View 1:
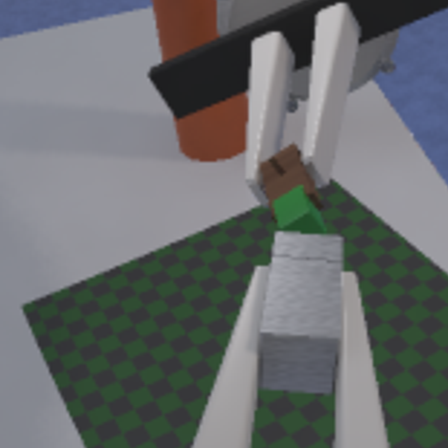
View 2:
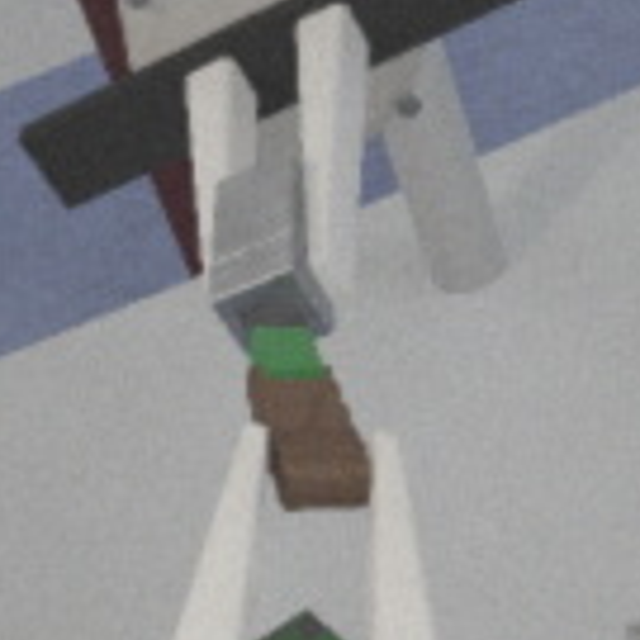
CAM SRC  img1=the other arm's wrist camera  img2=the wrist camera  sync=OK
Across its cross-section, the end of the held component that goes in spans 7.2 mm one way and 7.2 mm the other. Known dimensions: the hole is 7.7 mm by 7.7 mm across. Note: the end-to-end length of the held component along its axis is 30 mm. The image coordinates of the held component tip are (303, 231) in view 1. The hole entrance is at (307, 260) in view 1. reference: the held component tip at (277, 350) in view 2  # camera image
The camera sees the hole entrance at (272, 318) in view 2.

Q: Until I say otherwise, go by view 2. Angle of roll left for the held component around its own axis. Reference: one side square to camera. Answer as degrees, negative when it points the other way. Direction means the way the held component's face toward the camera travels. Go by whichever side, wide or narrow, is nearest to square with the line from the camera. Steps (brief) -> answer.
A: Across its tip, its midline runs from (249, 350) to (304, 349)
Square to the camera, that would run from (250, 359) to (303, 340)
So it's rolled about 23° right
So: -23
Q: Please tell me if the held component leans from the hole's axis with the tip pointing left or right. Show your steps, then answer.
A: Tip at (277, 350)
20 mm back along its center line: (310, 441)
If it were straight, that would be at (276, 458)
The difference has a component of 33.1 px right
At about 8.71 px/mm, that's 33.1 / 8.71 = 3.8 mm
Its back end leans asin(3.8 / 20) = 11° that way, so its tip points left
So: left
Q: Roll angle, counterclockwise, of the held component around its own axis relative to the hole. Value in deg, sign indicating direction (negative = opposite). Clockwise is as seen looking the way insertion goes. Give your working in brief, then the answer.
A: Across its tip, its midline runs from (249, 350) to (304, 349)
Matched to the hole, that would run from (252, 363) to (301, 336)
So it's rolled about 35° clockwise
So: -35
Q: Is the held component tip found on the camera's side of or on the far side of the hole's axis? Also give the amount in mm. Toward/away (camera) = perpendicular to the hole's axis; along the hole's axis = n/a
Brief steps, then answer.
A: View 2: tip at (277, 350), hole at (272, 318)
View 1: tip at (303, 231), hole at (307, 260)
Let g be the gap along the axis, d the offset away from view 2's camera, and s the offset to the right in view 2
s ≈ 0.7 mm
In view 2 it looks 4.0 mm out along the axis: 0.61 g + 0.79 d = 4.0
In view 1 it looks 5.7 mm out along the axis: 0.58 g - 0.71 d - 0.4 s = 5.7
Solving: g = 8.5 mm, d = -1.5 mm
So: camera's side, 1.5 mm
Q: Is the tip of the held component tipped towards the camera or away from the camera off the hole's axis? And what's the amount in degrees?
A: away, 7 deg
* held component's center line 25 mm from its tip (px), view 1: (285, 170)
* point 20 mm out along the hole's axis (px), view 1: (312, 206)
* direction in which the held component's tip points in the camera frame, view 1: [0.17, 0.37, -0.91]
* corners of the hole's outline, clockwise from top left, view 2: (232, 308), (284, 287), (311, 327), (260, 348)
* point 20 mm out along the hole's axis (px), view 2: (271, 419)
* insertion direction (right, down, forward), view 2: [-0.01, -0.46, 0.89]
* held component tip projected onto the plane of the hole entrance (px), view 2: (277, 309)
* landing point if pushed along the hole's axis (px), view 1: (301, 255)
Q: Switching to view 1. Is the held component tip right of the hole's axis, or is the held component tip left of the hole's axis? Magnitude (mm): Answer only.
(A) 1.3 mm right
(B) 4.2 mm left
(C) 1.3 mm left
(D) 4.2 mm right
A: C
